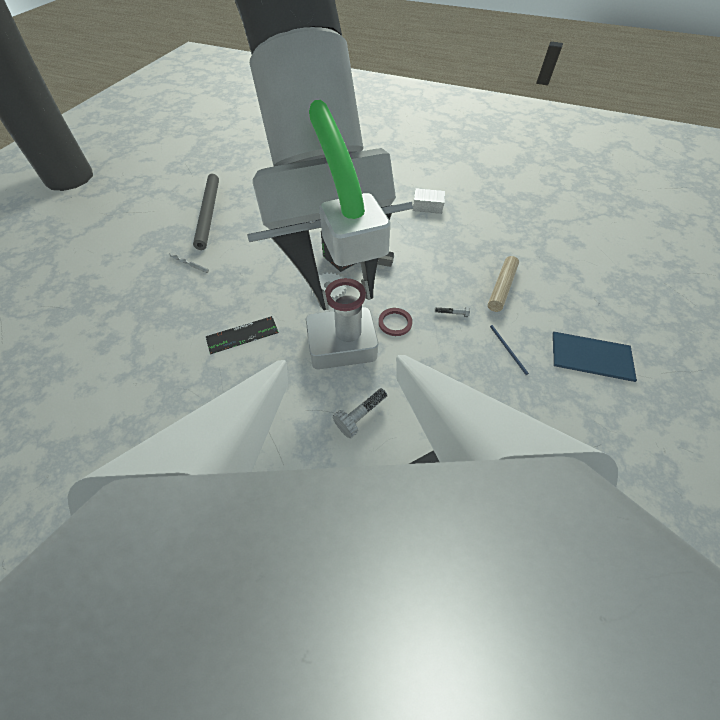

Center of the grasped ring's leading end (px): (345, 296)
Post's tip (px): (347, 305)
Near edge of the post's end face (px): (348, 316)
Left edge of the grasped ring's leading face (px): (325, 296)
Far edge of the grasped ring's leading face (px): (345, 281)
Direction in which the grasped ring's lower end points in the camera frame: [0.01, 0.55, 0.83]
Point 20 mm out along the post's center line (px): (347, 288)
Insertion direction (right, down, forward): [0.01, 0.55, 0.83]
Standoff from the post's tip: 6 mm
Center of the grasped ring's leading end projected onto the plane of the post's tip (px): (345, 301)
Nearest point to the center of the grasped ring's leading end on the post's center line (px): (347, 300)
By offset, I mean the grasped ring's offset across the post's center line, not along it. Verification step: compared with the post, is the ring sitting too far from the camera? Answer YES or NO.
YES
